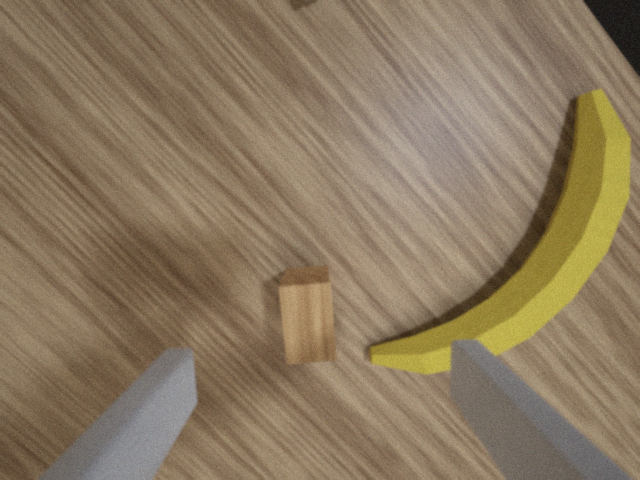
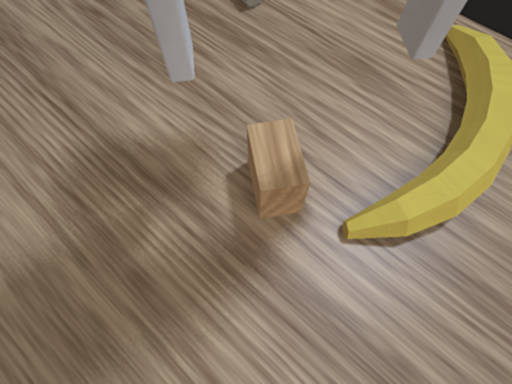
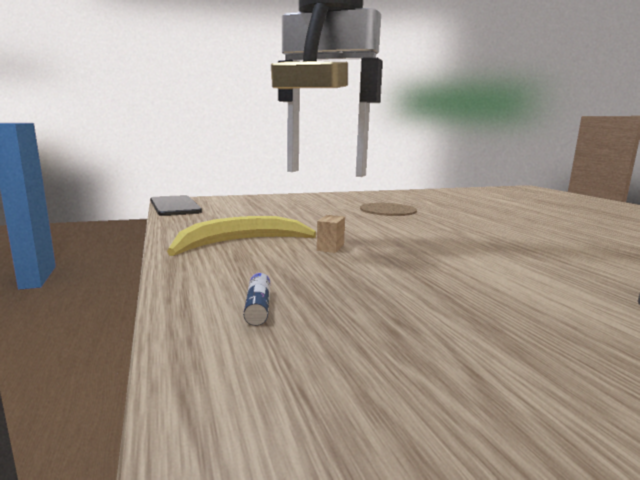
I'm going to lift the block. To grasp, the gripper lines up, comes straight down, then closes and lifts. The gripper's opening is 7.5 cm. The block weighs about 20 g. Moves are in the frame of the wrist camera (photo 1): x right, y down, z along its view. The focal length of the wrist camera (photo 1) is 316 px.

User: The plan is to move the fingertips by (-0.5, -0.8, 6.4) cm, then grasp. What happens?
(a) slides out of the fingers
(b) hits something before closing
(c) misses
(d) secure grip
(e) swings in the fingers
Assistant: d

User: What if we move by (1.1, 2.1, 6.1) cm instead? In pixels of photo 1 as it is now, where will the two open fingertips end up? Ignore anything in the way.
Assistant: (267, 366) and (421, 361)

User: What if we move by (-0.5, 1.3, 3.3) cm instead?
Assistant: (215, 374) and (403, 369)

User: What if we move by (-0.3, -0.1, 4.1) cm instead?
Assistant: (226, 331) and (402, 326)

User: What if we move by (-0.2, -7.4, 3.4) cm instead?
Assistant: (224, 156) and (410, 151)

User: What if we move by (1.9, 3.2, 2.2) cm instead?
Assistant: (271, 439) and (477, 432)

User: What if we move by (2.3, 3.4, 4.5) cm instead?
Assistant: (288, 409) and (460, 404)
